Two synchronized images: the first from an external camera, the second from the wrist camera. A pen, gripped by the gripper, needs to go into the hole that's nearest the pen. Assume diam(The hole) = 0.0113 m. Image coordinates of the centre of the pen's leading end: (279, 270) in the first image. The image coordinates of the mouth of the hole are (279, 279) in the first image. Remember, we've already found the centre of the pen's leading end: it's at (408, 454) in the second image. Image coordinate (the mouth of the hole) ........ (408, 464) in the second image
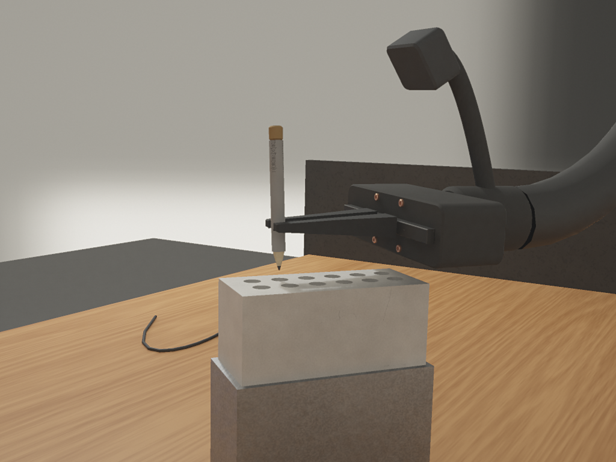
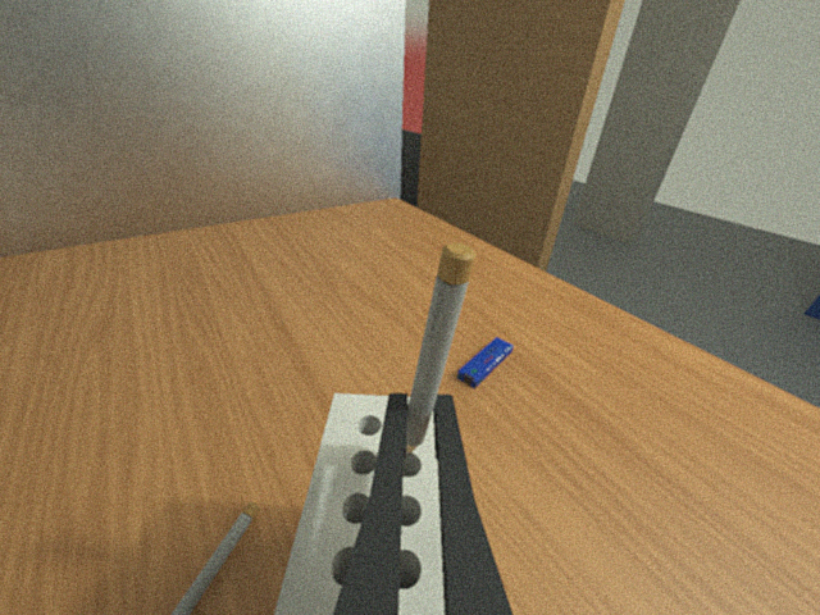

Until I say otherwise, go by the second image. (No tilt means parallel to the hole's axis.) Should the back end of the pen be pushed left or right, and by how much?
Left, 6°
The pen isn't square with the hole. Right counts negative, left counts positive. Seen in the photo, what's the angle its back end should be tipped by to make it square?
6°
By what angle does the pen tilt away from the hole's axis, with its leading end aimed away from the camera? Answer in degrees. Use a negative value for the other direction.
0
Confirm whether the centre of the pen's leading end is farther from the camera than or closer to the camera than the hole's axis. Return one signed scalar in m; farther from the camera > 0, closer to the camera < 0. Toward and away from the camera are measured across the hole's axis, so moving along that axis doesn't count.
0.0005
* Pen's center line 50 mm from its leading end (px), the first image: (277, 192)
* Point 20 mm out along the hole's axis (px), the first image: (280, 248)
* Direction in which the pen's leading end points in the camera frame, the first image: [0.02, 1.00, 0.04]
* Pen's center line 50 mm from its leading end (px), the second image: (430, 365)
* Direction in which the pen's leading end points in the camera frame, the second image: [-0.15, 0.82, 0.55]
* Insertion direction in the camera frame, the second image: [-0.04, 0.83, 0.55]
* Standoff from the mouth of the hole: 0.0060 m
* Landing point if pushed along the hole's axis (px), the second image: (408, 463)
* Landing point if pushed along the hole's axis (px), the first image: (279, 279)
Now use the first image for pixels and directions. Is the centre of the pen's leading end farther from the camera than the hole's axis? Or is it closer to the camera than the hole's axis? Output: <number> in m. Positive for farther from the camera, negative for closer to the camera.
-0.0002
